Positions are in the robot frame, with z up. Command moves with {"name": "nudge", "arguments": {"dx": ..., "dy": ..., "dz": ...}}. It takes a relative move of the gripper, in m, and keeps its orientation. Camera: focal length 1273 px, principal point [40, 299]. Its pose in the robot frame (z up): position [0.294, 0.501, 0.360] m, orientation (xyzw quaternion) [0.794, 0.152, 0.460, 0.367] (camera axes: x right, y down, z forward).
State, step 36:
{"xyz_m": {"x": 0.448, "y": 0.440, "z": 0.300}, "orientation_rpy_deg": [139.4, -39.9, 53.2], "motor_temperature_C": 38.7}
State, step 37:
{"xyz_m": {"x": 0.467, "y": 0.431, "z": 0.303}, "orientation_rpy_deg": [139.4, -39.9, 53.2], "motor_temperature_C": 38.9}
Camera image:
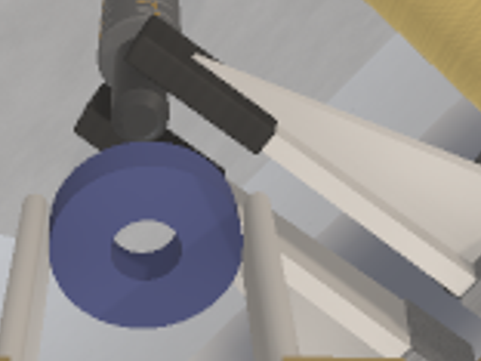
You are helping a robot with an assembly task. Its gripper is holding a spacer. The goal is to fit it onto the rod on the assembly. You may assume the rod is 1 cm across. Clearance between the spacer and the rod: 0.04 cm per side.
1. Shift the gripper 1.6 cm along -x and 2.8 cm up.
{"name": "nudge", "arguments": {"dx": -0.016, "dy": 0.000, "dz": 0.028}}
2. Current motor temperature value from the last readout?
38.9 C
